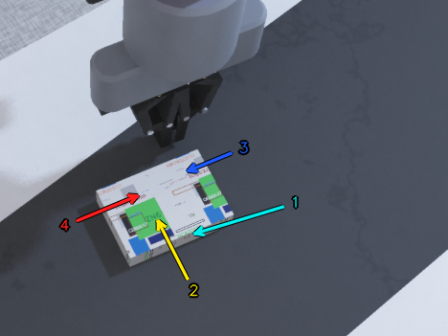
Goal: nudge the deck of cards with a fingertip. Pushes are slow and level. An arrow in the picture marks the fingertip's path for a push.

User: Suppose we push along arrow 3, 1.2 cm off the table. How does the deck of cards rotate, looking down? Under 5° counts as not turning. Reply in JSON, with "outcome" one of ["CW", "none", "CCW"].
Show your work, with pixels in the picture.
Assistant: The push goes from (230, 153) to (188, 170).
In the picture, it goes mostly left.
The center of mass is at (163, 207).
The push's line passes above the center of mass.
Pushing left, above the center of mass, turns it counterclockwise.
Answer: {"outcome": "CCW"}
